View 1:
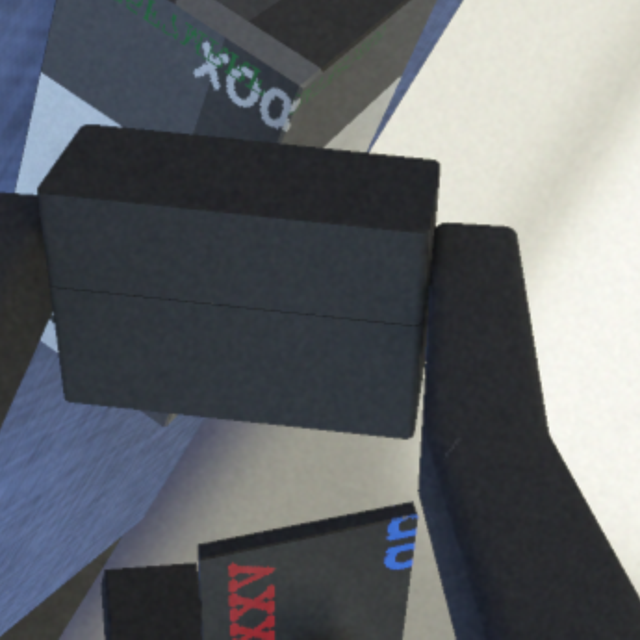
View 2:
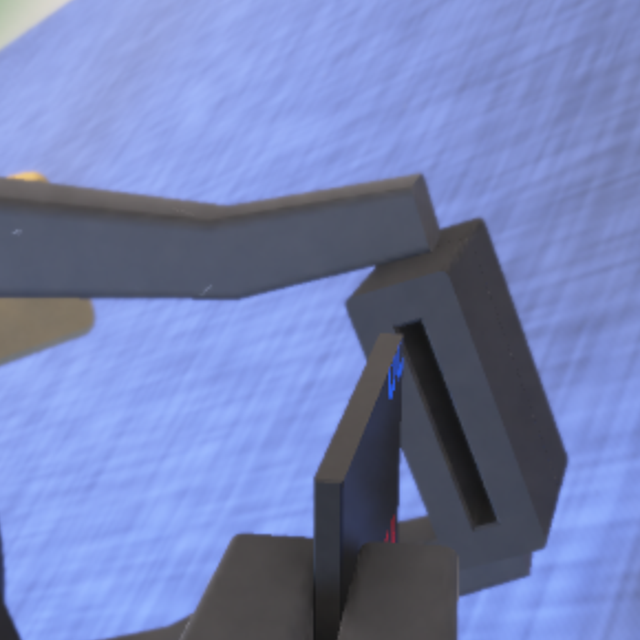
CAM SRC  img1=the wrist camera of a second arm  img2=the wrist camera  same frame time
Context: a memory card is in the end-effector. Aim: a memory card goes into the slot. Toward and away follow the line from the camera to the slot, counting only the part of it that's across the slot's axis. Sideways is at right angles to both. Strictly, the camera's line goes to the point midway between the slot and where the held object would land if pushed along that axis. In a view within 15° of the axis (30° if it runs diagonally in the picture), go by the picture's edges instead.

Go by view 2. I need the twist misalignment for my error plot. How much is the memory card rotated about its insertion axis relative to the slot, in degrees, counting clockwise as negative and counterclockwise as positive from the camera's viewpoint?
-22°

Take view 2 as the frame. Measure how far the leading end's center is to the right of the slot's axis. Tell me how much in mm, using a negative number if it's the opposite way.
-4

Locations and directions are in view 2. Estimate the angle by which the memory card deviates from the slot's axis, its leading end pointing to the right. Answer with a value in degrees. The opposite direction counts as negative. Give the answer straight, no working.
-4

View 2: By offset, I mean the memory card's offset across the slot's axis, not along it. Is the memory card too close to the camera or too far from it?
Too close

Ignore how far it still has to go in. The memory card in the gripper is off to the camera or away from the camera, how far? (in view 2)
To the camera, 5 mm.

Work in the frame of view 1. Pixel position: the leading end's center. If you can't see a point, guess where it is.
(310, 528)

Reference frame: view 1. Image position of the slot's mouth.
(250, 378)

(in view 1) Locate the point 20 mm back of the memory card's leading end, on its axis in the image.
(305, 632)

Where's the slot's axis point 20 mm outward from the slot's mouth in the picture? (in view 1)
(253, 517)

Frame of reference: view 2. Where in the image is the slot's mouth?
(448, 428)

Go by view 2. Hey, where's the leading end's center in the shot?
(389, 454)

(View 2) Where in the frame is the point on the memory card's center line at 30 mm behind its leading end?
(332, 616)

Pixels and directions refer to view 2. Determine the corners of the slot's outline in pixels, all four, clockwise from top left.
(397, 328), (421, 321), (497, 522), (474, 528)

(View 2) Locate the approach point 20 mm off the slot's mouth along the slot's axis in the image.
(410, 506)

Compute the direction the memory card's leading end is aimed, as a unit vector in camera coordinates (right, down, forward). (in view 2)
[0.00, -0.39, 0.92]

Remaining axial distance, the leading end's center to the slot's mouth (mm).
21 mm

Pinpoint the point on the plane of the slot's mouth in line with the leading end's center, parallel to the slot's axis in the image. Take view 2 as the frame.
(433, 376)

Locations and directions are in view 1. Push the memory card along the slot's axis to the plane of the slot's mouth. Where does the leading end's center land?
(312, 381)

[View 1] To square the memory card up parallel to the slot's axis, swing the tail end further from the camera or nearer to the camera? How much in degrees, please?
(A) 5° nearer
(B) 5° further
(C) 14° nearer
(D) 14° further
A

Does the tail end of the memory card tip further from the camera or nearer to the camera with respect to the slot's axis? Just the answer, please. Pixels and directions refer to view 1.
Further
